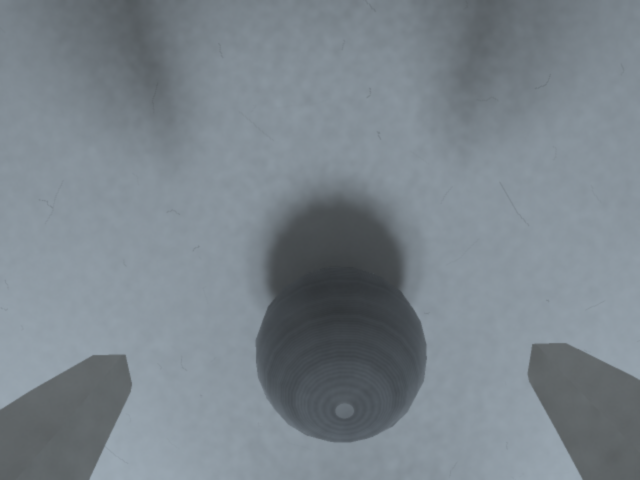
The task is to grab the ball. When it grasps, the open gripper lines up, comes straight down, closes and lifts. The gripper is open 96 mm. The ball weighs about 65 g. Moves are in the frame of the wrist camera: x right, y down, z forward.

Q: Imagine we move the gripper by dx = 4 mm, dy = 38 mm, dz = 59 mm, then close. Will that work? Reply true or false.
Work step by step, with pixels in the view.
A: Open fingertips: (205, 427) and (467, 421)
Their height above the table: 34 mm
Way in: clear.
The fingers overlap it by 13 mm from their tips.
They meet a corner or a slope.
That's too steep for friction to hold.
Answer: false

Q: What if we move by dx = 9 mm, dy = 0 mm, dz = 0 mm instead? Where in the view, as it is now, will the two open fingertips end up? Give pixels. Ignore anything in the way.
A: (166, 369) and (567, 359)
